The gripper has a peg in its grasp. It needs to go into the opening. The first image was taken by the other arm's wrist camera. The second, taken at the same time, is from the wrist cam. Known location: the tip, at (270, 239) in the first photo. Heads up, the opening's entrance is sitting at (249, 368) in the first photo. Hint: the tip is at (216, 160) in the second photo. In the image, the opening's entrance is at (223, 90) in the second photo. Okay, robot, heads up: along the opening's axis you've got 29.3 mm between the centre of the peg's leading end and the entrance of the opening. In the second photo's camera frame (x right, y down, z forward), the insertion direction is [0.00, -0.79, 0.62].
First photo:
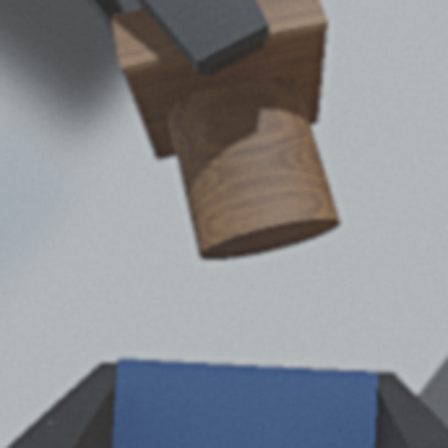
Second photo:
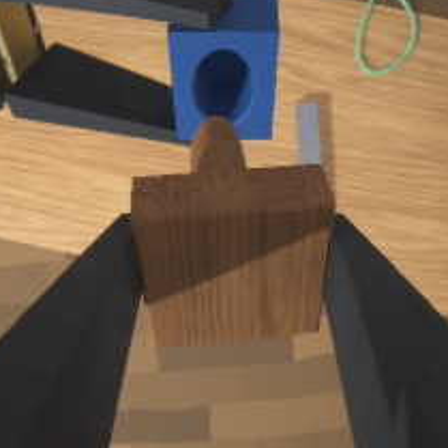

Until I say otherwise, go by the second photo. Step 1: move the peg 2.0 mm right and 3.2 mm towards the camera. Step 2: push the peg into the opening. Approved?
No. Tilt the peg's back end 6° left and 17° away from the camera, pivoting on its tip. Then make that move, and push it straight in.

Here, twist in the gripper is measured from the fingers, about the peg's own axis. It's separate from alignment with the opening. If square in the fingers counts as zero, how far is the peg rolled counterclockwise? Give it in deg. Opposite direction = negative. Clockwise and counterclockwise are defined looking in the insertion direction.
1

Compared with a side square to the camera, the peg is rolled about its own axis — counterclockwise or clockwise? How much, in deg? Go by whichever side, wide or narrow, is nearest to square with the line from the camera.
6° clockwise

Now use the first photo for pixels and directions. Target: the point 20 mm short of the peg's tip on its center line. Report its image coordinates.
(250, 163)

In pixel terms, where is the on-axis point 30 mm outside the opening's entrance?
(256, 238)

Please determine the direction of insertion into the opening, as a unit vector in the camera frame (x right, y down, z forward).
[-0.05, 0.99, -0.10]

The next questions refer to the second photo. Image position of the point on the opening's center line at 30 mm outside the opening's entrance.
(222, 156)

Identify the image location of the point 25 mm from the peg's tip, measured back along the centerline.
(223, 209)

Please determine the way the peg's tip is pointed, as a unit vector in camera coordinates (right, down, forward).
[-0.11, -0.57, 0.81]

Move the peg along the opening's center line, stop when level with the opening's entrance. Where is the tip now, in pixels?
(218, 97)

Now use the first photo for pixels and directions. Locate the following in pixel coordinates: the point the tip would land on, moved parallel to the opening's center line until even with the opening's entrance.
(263, 369)

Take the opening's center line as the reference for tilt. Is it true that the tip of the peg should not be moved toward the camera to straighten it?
Yes
